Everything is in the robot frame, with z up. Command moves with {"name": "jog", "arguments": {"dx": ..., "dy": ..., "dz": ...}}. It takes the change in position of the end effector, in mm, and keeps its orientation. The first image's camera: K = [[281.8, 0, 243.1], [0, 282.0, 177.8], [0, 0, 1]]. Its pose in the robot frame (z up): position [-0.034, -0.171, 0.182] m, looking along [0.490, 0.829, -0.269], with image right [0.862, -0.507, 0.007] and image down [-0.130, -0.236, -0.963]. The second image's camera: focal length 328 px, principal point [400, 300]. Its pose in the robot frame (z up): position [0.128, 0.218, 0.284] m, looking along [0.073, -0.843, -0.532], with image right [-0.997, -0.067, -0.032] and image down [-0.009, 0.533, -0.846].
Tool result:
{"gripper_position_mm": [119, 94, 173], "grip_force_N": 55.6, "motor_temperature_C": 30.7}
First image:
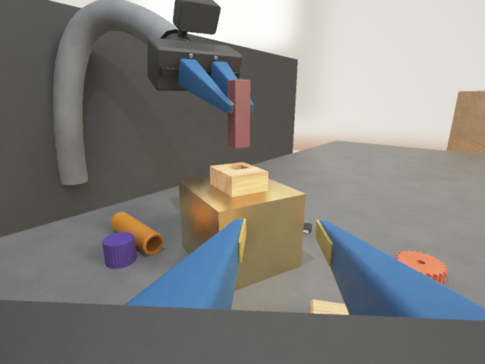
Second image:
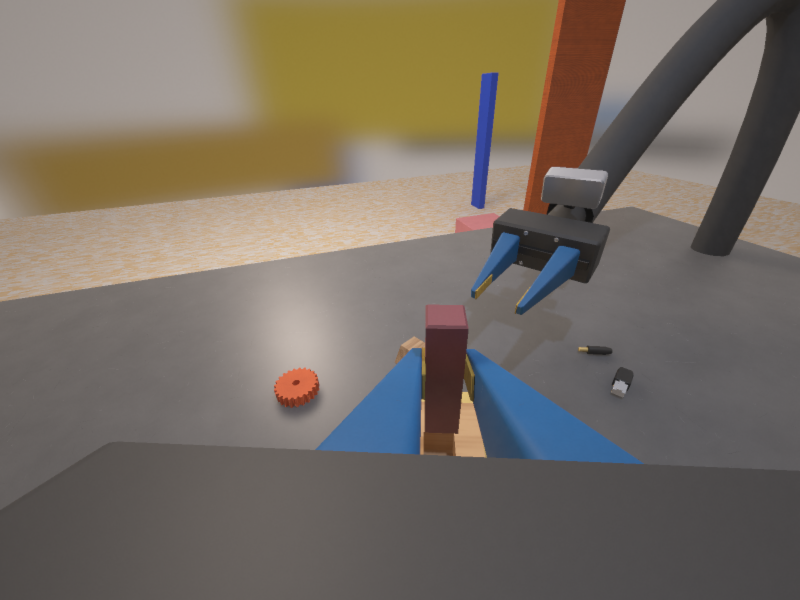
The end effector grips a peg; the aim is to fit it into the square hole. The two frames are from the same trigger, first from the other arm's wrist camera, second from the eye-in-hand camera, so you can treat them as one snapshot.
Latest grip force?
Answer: 55.6 N
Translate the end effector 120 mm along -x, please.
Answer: {"name": "jog", "arguments": {"dx": -120, "dy": 0, "dz": 0}}
